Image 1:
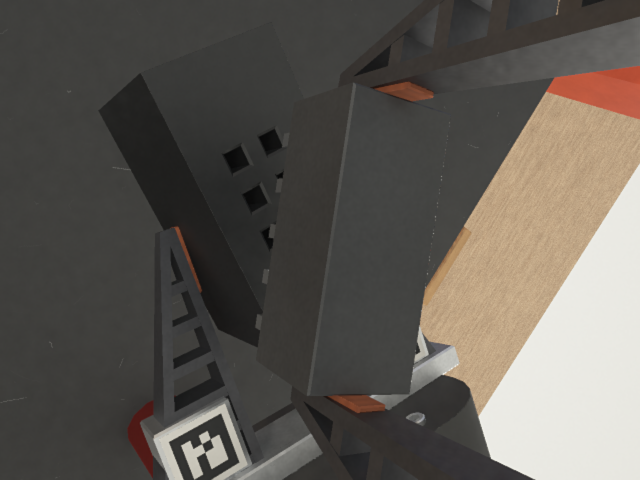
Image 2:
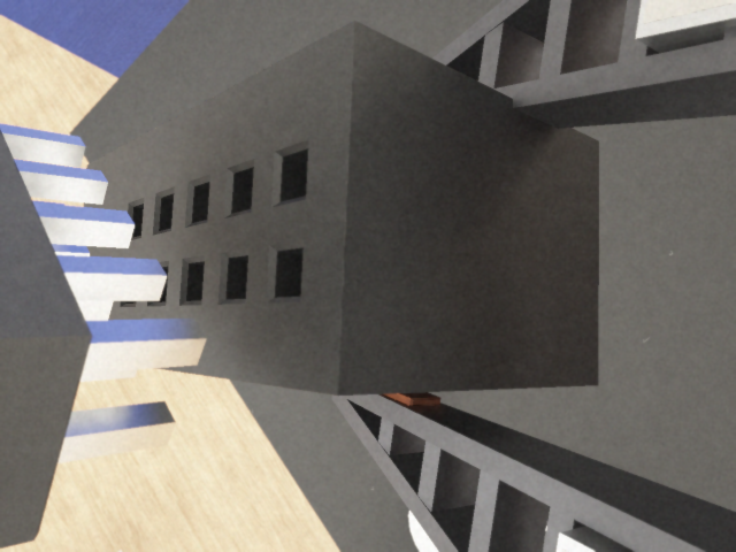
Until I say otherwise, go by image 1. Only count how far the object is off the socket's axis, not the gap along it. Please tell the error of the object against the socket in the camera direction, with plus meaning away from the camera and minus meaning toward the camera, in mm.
-3.0 mm

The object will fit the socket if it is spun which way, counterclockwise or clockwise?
counterclockwise

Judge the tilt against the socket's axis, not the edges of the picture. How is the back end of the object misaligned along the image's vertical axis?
Tilted down

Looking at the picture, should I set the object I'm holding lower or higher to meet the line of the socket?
higher

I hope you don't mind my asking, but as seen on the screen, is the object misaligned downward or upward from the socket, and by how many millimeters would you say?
Downward, 1.6 mm

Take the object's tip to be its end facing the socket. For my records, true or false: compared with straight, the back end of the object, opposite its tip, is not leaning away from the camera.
True
